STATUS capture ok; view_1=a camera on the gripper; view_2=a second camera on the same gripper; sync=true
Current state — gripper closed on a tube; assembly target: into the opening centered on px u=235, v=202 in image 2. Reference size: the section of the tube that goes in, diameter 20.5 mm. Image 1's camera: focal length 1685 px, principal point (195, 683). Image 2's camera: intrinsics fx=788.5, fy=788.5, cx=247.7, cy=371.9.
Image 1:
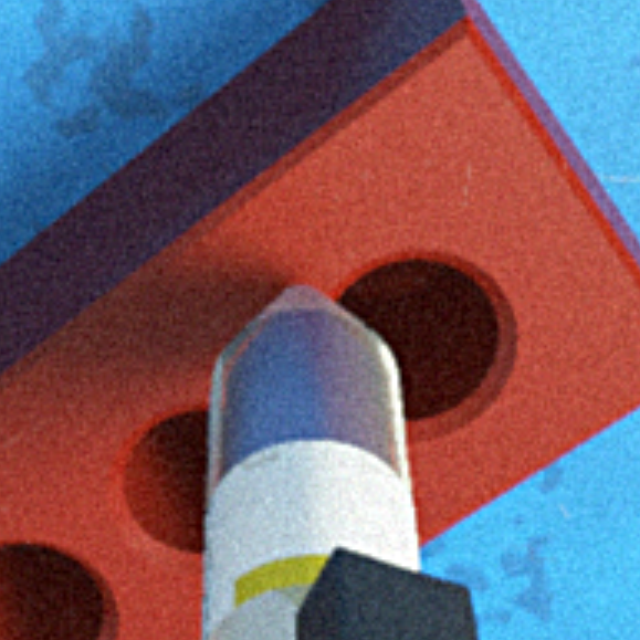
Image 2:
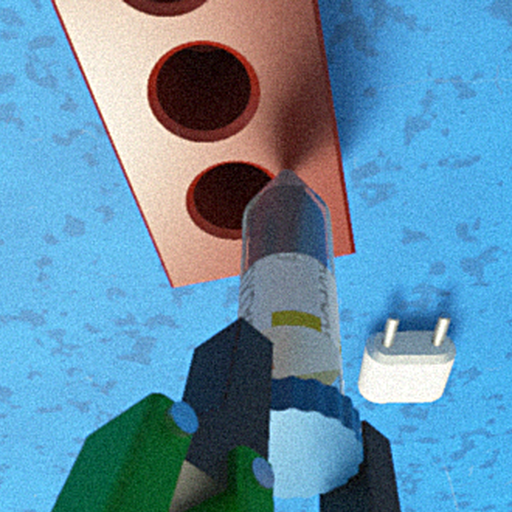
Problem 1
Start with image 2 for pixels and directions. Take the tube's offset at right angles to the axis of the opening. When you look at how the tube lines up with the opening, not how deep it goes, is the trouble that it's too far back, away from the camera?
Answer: No

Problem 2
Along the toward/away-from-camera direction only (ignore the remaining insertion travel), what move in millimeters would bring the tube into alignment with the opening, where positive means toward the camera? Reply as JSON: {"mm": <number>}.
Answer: {"mm": -8.1}

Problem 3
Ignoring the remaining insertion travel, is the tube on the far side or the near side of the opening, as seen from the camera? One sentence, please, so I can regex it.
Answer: It is on the near side.

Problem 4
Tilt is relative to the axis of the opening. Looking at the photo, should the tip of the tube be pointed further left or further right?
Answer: It should be pointed further left.

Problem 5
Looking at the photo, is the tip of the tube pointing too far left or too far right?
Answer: It's pointing too far right.

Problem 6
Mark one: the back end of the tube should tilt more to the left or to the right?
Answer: right

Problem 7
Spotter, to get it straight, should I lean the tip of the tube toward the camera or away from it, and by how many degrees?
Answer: Toward the camera, 5°

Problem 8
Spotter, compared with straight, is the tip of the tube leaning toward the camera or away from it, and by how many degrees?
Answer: Away from the camera, 5°

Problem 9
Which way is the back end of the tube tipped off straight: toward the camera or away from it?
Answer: The back end is tipped toward the camera.

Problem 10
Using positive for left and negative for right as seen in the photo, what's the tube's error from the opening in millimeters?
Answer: -13.4 mm

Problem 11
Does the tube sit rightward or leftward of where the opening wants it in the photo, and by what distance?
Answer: Rightward, 13.4 mm

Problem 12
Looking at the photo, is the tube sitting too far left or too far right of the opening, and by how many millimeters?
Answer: Too far right, 13.4 mm
